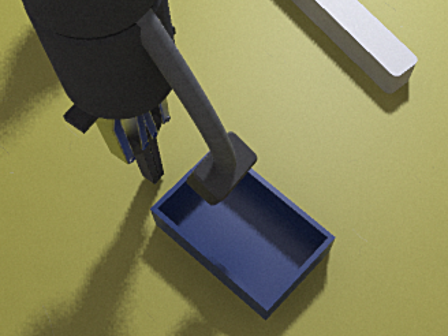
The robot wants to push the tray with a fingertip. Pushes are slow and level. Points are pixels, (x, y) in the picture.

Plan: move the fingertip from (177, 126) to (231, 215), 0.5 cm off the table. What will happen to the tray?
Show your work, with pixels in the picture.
In the picture, it goes mostly down.
The center of mass is at (242, 232).
The push's line passes through the center of mass.
Pushing down, through the center of mass, slides it with almost no turn.
Answer: It slides along with almost no turn.
